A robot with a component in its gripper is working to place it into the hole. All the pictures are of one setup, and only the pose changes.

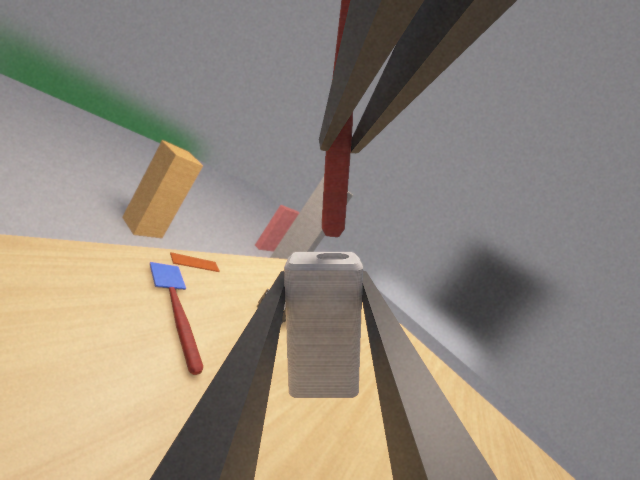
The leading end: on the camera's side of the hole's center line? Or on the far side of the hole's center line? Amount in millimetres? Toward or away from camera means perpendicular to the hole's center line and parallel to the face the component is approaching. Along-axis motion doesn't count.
3.6 mm to the far side
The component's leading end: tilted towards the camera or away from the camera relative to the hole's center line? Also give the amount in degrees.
0°
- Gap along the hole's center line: 9.3 mm

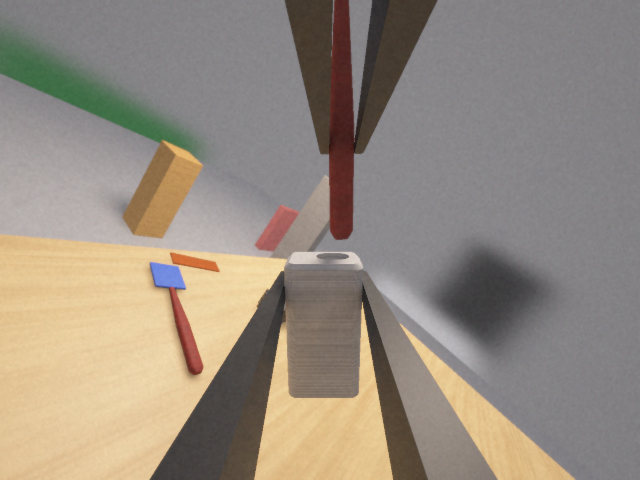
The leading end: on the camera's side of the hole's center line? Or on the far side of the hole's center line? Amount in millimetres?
3.2 mm to the far side
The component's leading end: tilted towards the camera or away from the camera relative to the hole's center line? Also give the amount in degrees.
4° away
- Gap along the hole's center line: 8.2 mm
